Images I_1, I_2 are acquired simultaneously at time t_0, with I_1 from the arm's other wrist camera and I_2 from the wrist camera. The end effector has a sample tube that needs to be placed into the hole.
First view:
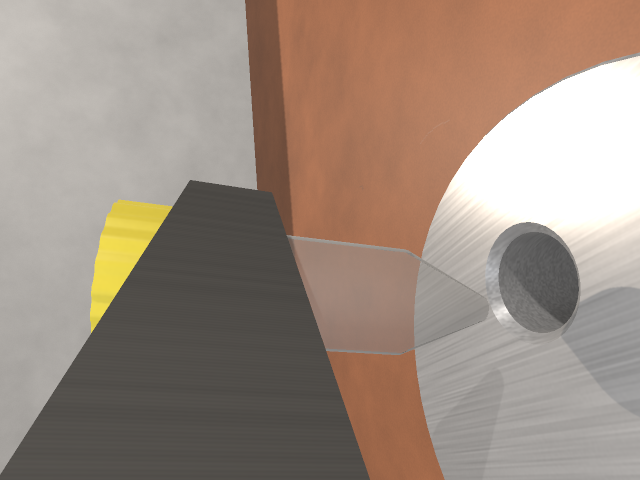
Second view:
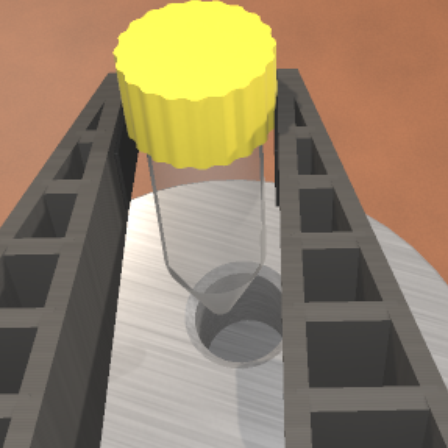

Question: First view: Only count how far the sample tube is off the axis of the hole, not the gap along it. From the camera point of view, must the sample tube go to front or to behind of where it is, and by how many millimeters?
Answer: To front, 1.4 mm

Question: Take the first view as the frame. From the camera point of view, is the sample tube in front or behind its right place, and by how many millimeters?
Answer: Behind, 1.4 mm

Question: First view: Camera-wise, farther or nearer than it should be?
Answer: Farther

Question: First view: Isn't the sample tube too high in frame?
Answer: No

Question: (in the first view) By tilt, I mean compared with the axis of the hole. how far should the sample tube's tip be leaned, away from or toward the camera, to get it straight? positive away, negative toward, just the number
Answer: +6.0°

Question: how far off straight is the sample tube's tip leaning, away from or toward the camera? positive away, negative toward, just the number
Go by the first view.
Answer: -6.0°

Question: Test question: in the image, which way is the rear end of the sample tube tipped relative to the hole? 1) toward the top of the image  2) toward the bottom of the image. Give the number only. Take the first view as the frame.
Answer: 1
